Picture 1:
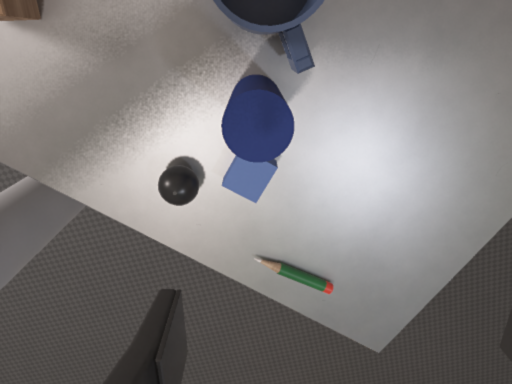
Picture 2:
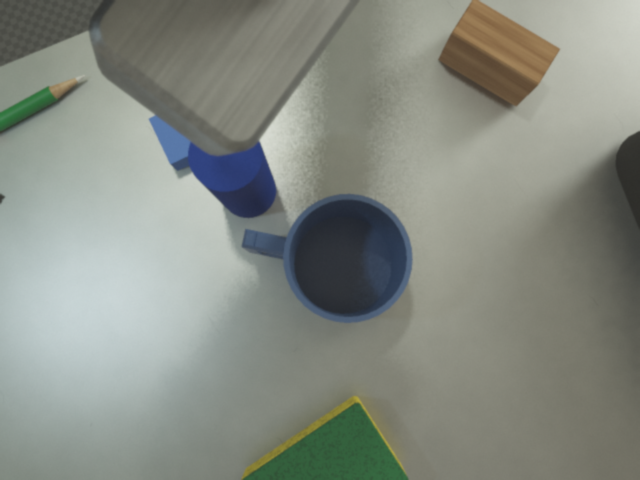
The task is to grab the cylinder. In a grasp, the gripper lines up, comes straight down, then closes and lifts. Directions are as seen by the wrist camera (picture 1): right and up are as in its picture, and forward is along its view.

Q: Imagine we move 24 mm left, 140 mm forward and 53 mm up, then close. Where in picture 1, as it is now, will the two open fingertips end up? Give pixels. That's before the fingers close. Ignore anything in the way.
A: (189, 166) and (326, 164)

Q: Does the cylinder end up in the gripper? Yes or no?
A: No

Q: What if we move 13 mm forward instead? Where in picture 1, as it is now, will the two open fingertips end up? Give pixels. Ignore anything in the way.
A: (192, 306) and (479, 302)
